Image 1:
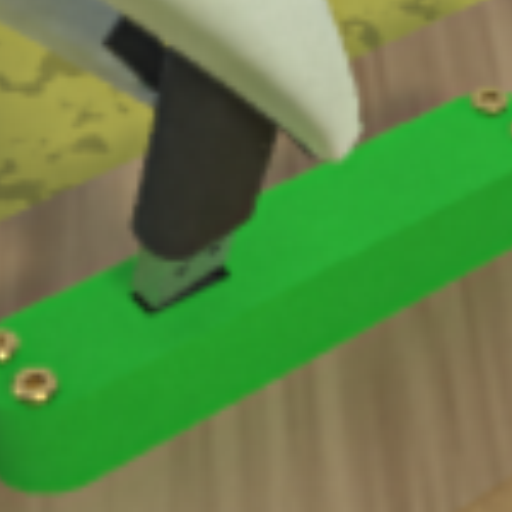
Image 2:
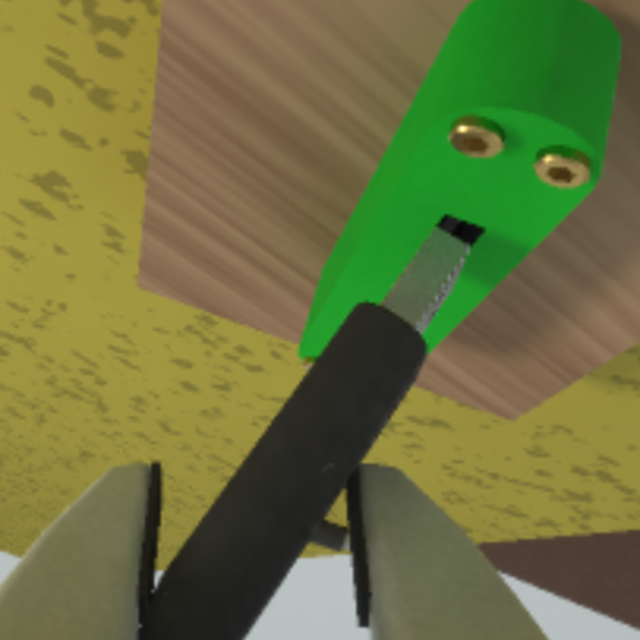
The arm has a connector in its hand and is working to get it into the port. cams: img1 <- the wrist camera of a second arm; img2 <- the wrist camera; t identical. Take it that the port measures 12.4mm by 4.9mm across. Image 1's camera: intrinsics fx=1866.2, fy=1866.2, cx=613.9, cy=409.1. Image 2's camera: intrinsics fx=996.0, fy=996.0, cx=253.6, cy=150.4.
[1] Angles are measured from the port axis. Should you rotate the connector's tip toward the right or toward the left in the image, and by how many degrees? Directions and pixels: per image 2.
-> Toward the left, 18.3°
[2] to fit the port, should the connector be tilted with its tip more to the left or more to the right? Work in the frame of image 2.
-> left
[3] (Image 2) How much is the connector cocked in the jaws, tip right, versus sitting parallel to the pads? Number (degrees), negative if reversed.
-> +36.0
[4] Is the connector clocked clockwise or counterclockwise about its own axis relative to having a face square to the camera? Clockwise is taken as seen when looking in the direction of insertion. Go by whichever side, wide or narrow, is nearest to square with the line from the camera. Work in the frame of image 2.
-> counterclockwise
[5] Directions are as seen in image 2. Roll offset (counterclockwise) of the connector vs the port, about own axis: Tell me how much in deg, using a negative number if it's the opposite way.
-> +8.1
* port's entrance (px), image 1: [180, 285]
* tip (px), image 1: [179, 273]
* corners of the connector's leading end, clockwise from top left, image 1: [129, 285], [202, 238], [227, 262], [155, 310]
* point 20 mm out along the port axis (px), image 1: [167, 159]
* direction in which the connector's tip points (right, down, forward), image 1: [-0.33, 0.50, 0.80]
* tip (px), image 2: [444, 257]
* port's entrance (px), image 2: [448, 242]
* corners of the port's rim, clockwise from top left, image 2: [444, 213], [486, 228], [452, 269], [413, 255]
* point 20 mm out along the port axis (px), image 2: [408, 407]
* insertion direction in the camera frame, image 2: [0.30, -0.82, 0.48]
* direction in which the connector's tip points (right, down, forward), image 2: [0.59, -0.70, 0.41]
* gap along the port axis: 2 mm
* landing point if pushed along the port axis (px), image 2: [448, 242]
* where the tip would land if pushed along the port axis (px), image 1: [180, 285]
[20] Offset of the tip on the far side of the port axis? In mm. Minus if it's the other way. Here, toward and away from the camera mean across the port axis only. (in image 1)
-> 0
